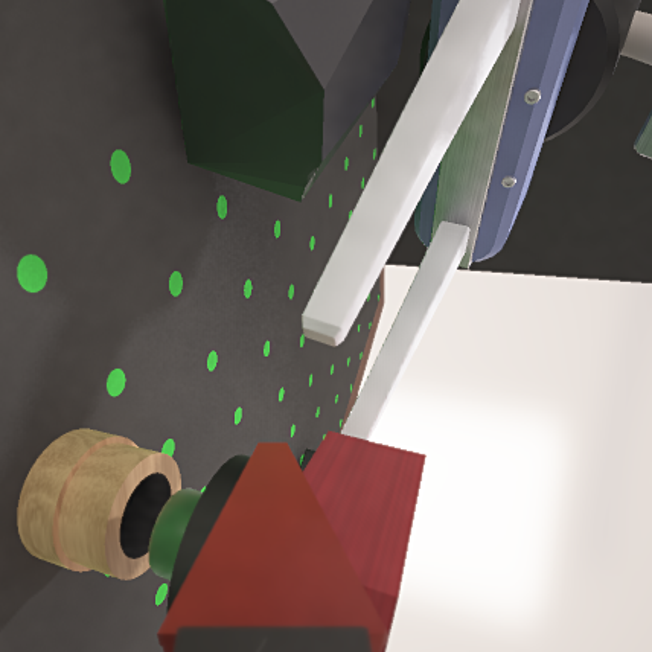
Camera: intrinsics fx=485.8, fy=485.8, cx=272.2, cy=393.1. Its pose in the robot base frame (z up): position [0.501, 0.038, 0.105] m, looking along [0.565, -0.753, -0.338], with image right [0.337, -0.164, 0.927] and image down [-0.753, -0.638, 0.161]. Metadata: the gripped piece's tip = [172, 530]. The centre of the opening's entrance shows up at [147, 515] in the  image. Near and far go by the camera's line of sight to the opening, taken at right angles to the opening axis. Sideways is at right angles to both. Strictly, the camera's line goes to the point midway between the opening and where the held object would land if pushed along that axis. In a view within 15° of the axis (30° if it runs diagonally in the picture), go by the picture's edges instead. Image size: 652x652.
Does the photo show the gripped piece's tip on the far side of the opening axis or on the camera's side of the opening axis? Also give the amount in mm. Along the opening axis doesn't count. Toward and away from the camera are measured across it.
Camera's side, 2.4 mm
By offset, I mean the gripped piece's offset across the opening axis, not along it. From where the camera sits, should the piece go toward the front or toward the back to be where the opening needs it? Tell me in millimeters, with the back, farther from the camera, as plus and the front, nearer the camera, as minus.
+2.4 mm
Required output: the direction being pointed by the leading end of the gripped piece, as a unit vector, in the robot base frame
[0.02, 0.06, -1.00]
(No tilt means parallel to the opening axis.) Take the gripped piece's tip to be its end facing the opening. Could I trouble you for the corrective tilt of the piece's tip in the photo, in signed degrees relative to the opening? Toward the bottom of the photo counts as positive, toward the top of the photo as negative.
+2°
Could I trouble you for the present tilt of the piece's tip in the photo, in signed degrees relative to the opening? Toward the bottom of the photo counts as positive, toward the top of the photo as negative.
-2°
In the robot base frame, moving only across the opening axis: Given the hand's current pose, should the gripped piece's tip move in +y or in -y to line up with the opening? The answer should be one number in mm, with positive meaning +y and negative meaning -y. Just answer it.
-1.7
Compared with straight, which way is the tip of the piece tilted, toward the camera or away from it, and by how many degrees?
Toward the camera, 3°
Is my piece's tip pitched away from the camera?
No.
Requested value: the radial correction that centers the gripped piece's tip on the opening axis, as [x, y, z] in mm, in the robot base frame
[2.6, -1.7, 0.0]
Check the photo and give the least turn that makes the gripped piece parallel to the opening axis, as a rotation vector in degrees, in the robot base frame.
[-3, 1, 0]
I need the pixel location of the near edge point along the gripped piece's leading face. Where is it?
[154, 525]
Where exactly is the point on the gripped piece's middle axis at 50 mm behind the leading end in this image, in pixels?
[344, 589]
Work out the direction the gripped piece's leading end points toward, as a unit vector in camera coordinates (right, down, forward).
[-0.93, -0.21, 0.31]
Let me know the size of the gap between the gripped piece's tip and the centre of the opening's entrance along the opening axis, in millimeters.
10.6 mm
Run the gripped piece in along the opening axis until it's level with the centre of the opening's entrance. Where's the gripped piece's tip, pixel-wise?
[141, 520]
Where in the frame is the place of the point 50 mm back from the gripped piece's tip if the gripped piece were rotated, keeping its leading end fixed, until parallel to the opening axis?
[345, 581]
